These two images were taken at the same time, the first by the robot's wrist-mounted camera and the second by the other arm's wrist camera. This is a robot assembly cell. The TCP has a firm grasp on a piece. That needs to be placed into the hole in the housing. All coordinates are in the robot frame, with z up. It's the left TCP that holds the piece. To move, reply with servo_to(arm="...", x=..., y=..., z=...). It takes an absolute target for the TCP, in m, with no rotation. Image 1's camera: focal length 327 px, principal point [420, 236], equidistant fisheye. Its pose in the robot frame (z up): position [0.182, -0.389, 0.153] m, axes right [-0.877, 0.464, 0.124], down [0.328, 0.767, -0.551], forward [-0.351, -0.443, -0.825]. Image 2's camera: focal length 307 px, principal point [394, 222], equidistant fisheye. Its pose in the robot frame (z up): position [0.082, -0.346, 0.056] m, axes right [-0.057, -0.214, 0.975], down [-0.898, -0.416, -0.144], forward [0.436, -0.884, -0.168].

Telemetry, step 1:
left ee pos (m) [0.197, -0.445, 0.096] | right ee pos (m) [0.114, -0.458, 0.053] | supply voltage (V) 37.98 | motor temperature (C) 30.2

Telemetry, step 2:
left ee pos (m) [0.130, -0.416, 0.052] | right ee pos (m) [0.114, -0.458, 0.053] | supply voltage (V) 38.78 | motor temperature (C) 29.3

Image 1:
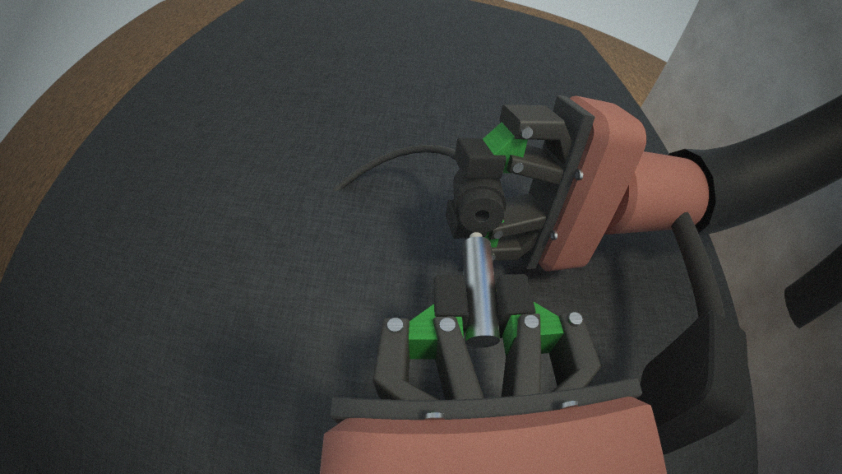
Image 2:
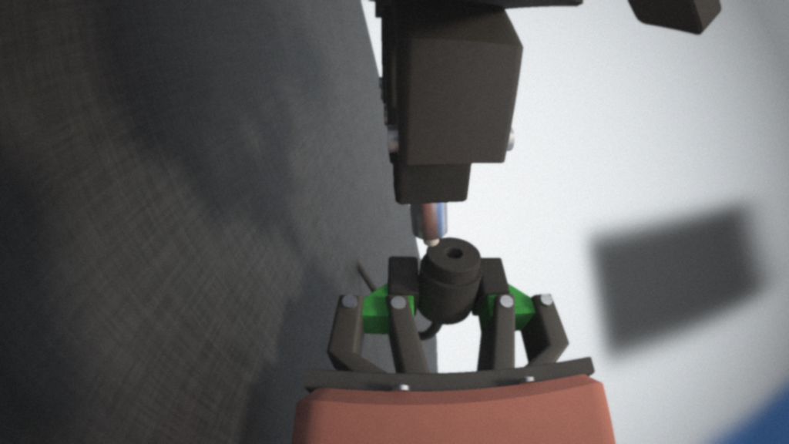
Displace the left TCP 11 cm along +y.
servo_to(arm="left", x=0.130, y=-0.306, z=0.052)
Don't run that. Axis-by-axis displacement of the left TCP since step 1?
[-0.067, 0.029, -0.044]
